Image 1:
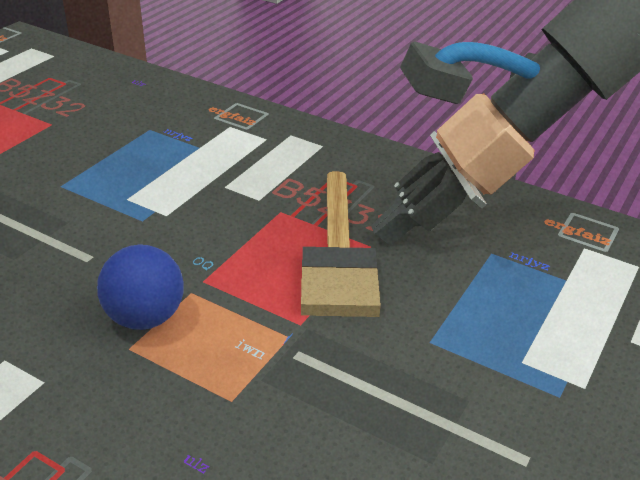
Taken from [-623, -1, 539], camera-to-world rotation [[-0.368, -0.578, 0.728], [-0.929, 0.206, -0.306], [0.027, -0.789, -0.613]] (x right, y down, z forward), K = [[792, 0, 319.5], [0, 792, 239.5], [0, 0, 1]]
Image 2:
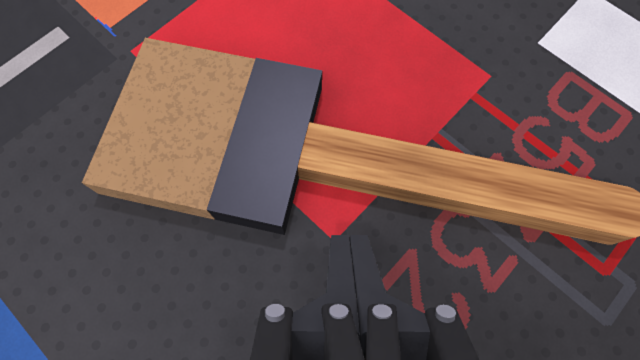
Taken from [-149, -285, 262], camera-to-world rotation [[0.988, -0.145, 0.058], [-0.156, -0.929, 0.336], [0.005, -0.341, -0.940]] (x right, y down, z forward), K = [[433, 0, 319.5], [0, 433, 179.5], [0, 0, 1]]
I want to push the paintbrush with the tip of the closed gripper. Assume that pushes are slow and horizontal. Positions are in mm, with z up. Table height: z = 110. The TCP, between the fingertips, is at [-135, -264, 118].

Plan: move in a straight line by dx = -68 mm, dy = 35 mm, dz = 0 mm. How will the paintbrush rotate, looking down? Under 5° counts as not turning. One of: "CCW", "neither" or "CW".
neither

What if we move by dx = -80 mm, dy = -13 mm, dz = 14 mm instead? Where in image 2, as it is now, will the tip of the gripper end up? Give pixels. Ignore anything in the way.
[79, 346]

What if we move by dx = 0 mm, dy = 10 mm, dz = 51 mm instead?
[355, 182]
